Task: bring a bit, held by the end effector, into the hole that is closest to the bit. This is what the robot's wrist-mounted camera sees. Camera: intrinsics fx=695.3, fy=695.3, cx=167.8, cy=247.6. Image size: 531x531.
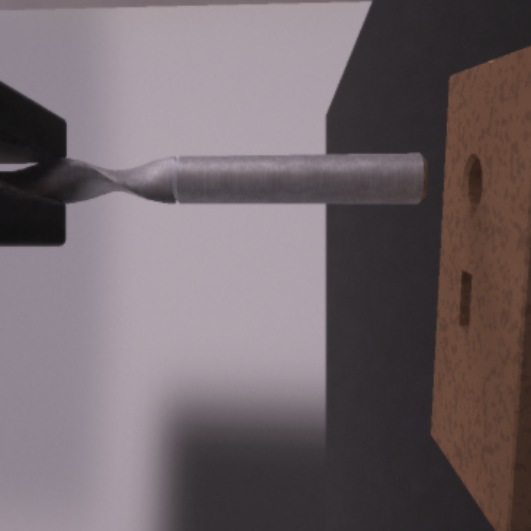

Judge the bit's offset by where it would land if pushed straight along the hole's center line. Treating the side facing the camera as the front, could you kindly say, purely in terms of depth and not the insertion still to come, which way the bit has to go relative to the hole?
Toward the front
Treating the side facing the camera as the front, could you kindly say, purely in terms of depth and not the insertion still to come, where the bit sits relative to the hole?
Behind it
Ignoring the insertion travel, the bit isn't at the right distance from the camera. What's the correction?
Bring it closer to the camera.
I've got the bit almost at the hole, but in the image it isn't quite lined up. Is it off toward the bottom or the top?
top
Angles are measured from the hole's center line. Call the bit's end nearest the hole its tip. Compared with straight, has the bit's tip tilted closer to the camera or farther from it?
Closer to the camera.
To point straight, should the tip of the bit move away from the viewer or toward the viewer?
away
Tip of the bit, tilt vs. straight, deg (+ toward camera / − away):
3°
